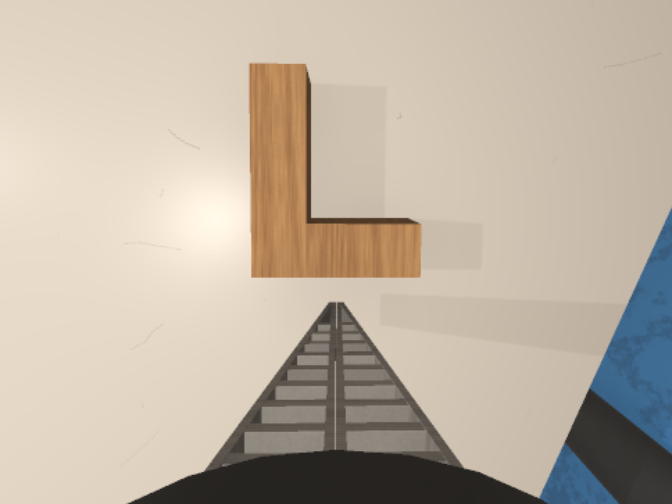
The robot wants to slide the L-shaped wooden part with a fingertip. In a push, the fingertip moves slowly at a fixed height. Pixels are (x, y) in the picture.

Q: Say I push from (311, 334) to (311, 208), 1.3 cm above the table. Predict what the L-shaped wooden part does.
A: It slides along with almost no turn.

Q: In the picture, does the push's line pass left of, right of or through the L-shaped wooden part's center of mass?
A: Through it

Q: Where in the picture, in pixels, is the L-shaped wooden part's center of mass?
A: (311, 199)

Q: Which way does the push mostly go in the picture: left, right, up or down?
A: up
